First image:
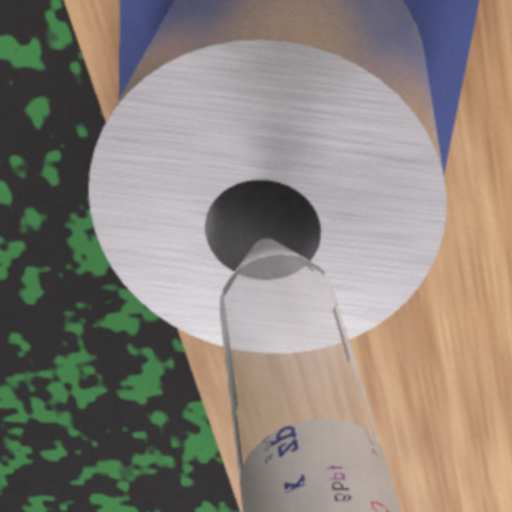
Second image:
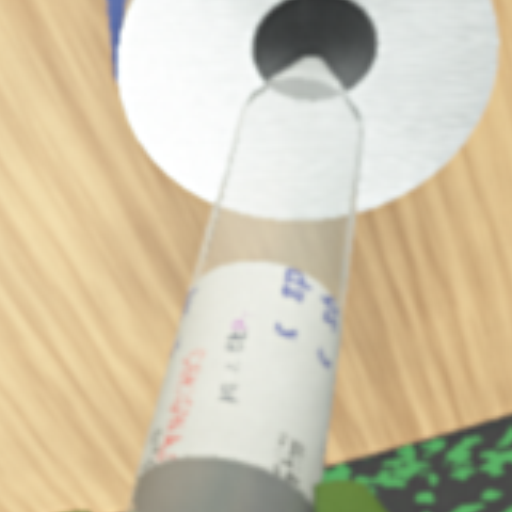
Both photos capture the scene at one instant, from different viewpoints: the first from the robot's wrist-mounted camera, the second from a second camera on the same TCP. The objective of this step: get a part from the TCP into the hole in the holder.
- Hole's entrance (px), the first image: (263,231)
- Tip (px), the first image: (266,250)
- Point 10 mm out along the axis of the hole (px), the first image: (258,260)
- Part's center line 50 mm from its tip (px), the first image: (307,444)
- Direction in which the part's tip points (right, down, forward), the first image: [-0.19, -0.50, 0.85]
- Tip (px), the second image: (312,69)
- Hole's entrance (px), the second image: (315,47)
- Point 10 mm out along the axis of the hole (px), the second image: (321,79)
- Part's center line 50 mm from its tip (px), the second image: (269,287)
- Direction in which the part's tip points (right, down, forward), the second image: [0.19, -0.52, 0.83]
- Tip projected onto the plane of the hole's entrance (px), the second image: (308,48)
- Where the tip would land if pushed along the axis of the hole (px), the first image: (269,231)

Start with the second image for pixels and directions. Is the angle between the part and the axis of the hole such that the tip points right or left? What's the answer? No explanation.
Right

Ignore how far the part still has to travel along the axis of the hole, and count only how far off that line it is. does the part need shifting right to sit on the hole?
yes

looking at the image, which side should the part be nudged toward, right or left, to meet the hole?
right
